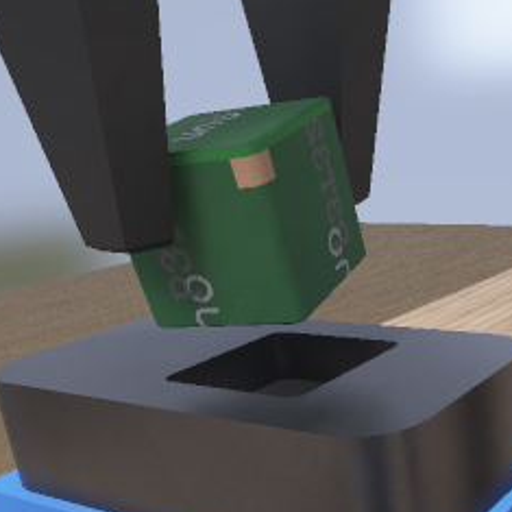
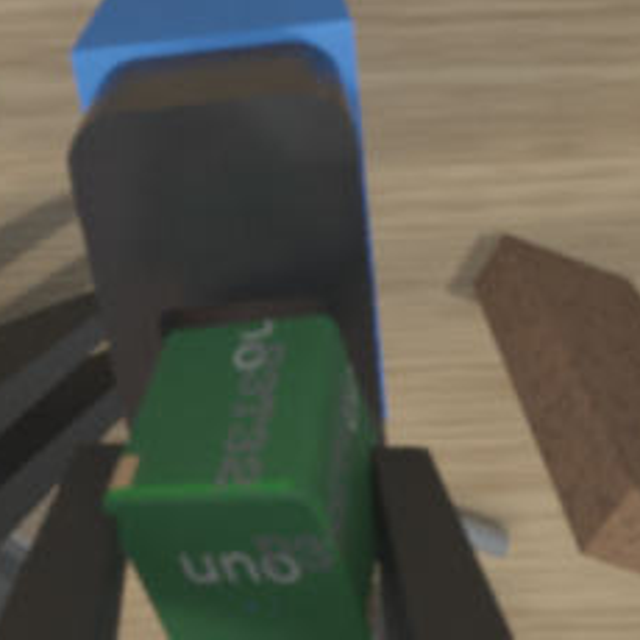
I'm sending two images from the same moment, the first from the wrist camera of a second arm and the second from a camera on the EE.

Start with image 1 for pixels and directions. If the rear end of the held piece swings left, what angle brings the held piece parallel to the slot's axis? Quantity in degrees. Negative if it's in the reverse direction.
-8
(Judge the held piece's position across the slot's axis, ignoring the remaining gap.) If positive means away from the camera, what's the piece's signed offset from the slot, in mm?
+6.6 mm
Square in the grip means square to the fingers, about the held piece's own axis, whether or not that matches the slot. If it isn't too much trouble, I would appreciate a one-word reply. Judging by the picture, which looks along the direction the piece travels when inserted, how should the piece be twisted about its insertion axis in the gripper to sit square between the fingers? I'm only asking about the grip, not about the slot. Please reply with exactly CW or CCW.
CW
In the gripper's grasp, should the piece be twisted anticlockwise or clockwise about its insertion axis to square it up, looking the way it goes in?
Clockwise
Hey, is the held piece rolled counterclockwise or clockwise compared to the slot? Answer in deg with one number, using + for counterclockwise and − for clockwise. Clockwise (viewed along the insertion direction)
12
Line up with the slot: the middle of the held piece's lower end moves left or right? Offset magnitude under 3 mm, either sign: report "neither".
neither
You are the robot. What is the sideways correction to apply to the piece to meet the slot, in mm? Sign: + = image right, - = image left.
+1.1 mm
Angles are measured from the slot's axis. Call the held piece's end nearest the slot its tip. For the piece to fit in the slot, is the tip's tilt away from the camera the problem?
Yes
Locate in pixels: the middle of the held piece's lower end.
(266, 289)
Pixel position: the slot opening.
(285, 360)
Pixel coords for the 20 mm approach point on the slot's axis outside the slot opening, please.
(263, 221)
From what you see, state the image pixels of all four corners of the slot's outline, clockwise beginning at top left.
(158, 379), (276, 330), (404, 342), (296, 399)
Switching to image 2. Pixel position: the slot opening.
(249, 368)
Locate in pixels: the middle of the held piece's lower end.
(273, 391)
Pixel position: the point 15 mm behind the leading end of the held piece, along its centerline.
(251, 498)
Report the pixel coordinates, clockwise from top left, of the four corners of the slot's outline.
(155, 310), (323, 294), (338, 423), (181, 437)
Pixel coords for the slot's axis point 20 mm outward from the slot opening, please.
(248, 498)
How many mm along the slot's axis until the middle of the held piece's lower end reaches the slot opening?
9.3 mm
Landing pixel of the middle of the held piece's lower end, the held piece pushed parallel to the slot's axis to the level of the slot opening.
(272, 338)
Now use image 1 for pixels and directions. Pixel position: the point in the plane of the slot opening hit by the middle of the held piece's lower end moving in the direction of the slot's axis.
(275, 349)
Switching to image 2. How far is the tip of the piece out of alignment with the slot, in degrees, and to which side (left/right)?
11 degrees, right
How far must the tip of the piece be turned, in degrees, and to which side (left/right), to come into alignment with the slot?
11 degrees, left
